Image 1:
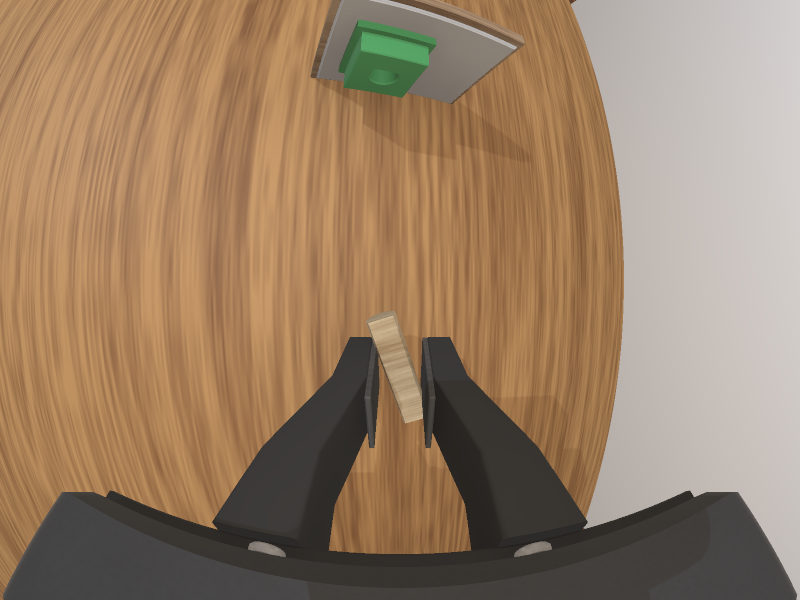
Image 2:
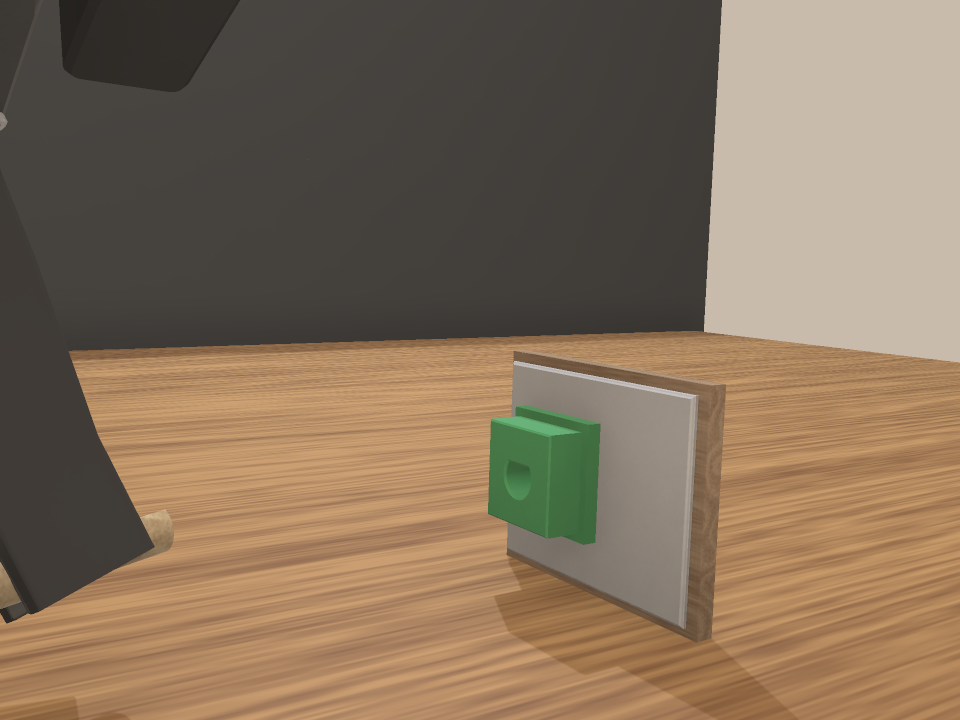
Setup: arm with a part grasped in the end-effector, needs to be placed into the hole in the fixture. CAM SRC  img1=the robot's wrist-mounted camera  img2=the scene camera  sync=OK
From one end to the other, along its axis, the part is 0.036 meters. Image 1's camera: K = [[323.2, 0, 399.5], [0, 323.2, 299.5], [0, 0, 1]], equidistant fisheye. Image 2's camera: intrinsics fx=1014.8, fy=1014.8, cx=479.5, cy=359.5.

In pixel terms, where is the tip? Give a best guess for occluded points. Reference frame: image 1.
(380, 316)
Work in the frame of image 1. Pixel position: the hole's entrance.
(383, 76)
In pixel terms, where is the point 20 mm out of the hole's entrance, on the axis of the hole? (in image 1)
(382, 126)
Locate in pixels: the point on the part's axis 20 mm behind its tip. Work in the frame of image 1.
(401, 376)
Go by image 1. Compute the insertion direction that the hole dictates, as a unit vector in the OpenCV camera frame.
[0.00, -1.00, -0.04]
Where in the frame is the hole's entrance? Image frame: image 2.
(517, 476)
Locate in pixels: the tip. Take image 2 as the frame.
(157, 527)
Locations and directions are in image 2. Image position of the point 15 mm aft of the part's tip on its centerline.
(81, 552)
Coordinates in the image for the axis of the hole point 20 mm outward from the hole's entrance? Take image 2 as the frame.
(439, 486)
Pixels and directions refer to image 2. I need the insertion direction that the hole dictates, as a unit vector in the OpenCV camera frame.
[0.83, -0.04, 0.56]
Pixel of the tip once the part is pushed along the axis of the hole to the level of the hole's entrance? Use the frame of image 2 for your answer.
(517, 480)
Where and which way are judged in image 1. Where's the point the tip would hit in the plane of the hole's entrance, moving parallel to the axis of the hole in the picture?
(383, 77)
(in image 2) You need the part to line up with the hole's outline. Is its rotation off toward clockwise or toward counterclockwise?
It's off toward counterclockwise.
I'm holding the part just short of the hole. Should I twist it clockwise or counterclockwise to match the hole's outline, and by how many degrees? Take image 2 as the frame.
Clockwise, 22 degrees.
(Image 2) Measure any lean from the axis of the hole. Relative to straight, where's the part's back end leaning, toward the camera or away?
It's leaning toward the camera.
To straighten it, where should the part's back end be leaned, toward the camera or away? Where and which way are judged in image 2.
It should be leaned away from the camera.
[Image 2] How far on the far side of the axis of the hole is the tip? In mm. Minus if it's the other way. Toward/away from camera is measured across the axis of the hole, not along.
0.2
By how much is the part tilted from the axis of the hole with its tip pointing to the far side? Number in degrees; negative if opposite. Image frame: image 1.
-10
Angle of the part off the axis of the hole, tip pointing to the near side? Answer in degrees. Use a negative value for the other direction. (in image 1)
10
